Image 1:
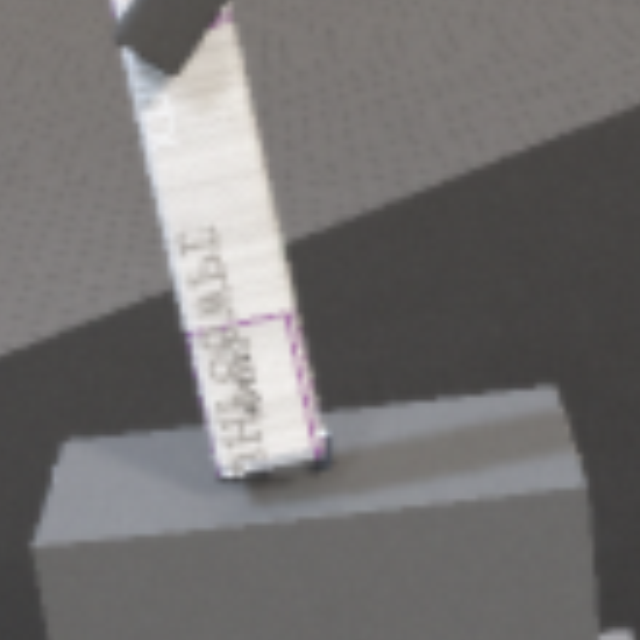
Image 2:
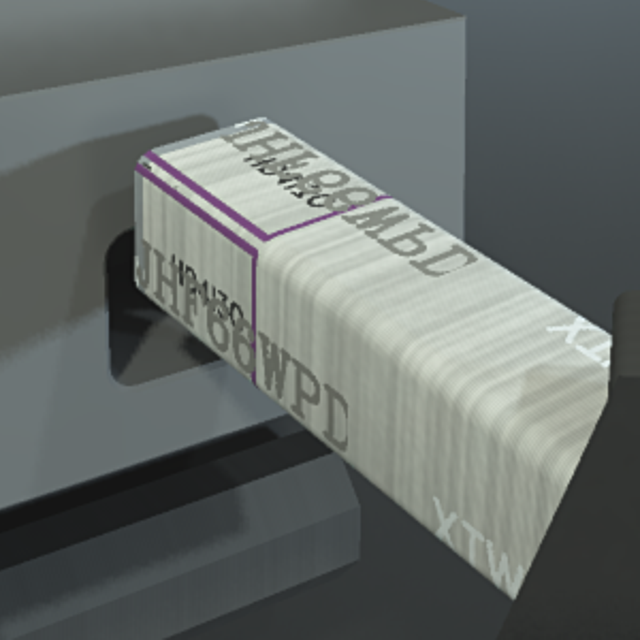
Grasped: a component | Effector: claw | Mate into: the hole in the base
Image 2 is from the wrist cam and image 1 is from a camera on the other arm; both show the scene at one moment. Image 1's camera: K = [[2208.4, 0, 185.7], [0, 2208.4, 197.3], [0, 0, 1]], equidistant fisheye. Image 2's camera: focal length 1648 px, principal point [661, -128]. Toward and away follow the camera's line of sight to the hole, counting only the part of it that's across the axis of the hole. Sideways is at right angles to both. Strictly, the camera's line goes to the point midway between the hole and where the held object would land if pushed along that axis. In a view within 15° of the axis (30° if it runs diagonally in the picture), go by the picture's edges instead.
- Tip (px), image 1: [271, 453]
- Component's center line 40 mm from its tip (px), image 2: [506, 421]
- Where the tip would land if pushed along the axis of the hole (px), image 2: [186, 190]
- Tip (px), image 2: [207, 204]
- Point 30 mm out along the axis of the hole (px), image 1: [246, 233]

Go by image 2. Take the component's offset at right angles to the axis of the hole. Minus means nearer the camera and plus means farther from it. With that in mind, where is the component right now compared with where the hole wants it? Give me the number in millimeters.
-7 mm

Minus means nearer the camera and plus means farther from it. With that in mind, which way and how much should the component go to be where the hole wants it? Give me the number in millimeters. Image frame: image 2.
+7 mm
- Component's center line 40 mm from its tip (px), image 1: [202, 140]

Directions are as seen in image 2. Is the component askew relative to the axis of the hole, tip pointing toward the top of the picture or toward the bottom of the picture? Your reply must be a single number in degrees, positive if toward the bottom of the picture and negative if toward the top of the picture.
-1

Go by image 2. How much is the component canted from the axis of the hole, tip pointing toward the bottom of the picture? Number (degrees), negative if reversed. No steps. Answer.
-1
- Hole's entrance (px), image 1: [276, 456]
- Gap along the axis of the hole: 4 mm
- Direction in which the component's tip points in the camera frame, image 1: [0.22, 0.97, 0.12]
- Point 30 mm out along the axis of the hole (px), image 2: [362, 431]

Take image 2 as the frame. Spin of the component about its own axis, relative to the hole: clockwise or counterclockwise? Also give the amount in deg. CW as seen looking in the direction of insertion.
Counterclockwise, 2°

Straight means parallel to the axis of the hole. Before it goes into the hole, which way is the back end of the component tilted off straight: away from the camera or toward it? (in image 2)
The back end is tilted 8° away from the camera.
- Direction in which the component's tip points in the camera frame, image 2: [-0.71, -0.25, 0.66]
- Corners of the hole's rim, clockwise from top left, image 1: [222, 442], [331, 430], [332, 470], [218, 482]
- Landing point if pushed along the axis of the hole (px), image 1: [276, 484]
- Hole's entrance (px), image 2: [189, 295]

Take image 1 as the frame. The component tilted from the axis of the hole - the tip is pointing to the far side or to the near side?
Near side
